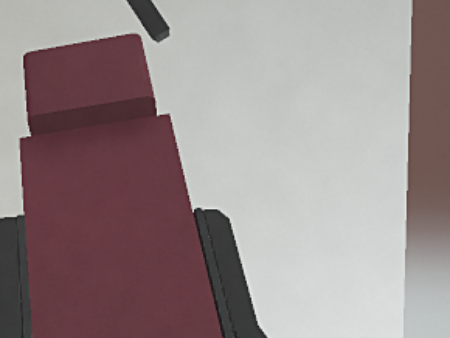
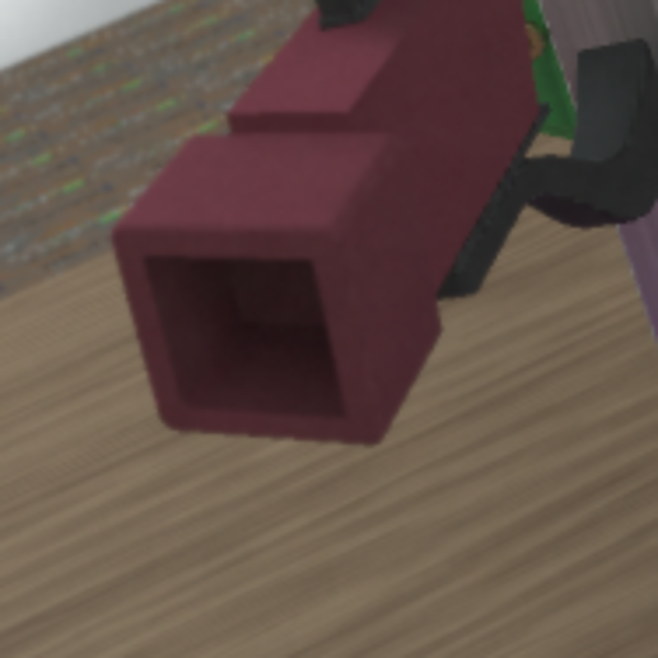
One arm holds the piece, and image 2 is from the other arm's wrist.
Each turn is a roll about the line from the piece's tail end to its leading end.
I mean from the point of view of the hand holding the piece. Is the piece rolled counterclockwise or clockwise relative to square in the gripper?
counterclockwise
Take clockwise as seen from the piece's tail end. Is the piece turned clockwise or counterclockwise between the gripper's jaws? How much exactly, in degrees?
counterclockwise, 10.1°
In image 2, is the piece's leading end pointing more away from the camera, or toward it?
toward
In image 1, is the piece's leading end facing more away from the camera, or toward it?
away
